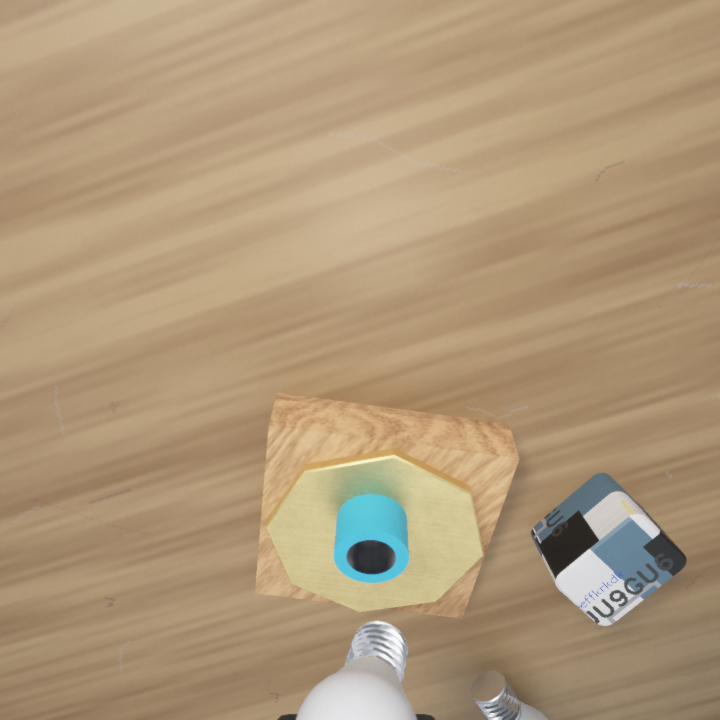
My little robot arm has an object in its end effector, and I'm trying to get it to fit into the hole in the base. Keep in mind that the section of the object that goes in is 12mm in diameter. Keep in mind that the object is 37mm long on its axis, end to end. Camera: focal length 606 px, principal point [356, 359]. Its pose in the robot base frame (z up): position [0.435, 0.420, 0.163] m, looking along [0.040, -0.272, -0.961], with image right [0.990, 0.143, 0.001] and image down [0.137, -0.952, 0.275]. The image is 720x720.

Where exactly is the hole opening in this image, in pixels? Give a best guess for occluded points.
[371, 557]
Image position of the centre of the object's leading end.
[380, 643]
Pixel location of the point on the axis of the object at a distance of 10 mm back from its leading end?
[372, 676]
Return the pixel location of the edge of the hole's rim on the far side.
[371, 574]
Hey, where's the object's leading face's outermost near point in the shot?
[382, 620]
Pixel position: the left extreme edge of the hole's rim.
[346, 557]
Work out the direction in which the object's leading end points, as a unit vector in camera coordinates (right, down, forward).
[0.20, -0.20, 0.96]
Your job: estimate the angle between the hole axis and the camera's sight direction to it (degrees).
49°
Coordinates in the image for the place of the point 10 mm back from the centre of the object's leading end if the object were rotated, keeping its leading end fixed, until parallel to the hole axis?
[380, 689]
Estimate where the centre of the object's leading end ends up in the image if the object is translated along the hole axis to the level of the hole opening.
[380, 543]
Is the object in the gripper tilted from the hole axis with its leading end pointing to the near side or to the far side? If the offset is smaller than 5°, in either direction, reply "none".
far side
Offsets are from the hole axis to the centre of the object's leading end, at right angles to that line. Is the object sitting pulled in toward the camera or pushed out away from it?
Pulled in toward the camera, 5.3 mm.
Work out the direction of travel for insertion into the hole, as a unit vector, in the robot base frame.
[0.00, 0.25, -0.97]
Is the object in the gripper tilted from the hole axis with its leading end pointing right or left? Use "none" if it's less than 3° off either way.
right
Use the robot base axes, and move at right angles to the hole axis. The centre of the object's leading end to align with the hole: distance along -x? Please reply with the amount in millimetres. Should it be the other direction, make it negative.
1.6
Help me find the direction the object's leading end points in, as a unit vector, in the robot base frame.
[0.21, -0.04, -0.98]
